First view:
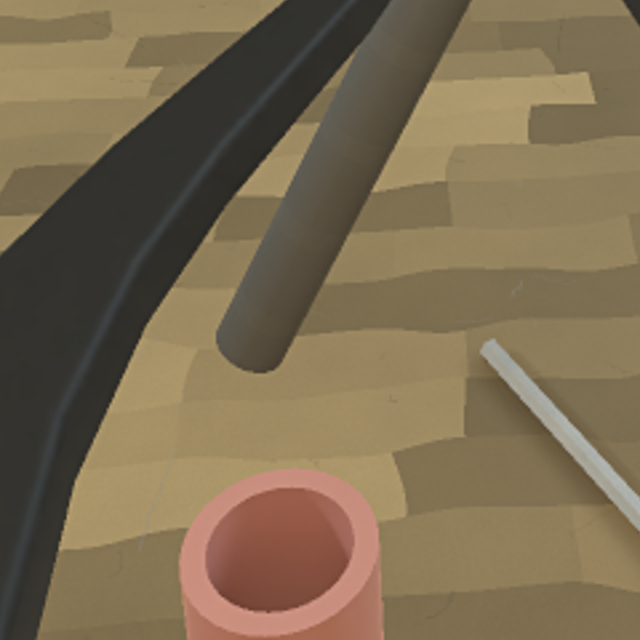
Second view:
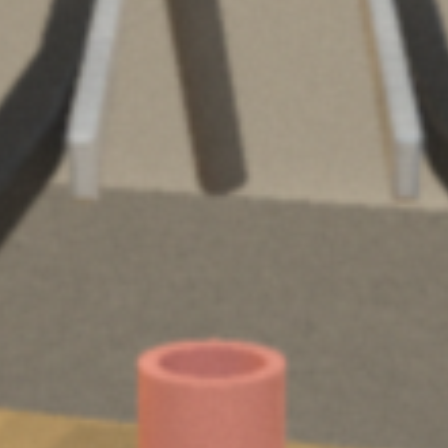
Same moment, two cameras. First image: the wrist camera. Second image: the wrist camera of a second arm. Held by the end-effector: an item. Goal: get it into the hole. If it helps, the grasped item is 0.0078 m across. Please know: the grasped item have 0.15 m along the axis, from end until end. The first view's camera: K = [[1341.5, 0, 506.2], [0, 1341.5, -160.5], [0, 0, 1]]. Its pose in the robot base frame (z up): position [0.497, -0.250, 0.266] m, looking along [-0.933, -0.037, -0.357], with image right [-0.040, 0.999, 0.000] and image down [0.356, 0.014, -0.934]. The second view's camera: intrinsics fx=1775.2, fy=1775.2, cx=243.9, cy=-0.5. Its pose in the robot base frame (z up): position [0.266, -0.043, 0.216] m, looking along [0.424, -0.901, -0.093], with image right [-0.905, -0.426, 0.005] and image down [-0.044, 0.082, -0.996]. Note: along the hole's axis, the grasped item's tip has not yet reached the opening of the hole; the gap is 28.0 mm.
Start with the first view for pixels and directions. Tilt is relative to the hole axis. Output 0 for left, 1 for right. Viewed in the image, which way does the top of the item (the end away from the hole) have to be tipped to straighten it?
0
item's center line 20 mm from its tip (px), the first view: (324, 200)
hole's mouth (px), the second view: (211, 361)
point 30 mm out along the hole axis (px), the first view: (263, 336)
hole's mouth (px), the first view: (280, 546)
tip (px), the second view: (222, 180)
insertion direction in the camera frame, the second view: [0.00, 1.00, 0.09]
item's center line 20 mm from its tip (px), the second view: (204, 70)
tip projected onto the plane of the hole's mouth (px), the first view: (266, 539)
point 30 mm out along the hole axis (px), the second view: (212, 168)
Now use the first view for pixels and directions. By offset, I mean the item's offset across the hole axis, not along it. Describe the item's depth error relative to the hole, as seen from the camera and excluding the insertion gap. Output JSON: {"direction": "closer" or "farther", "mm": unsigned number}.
{"direction": "farther", "mm": 1.3}
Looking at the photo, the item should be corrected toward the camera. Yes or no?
Yes
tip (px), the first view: (250, 344)
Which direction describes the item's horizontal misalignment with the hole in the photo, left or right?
Left
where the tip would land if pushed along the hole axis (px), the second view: (222, 359)
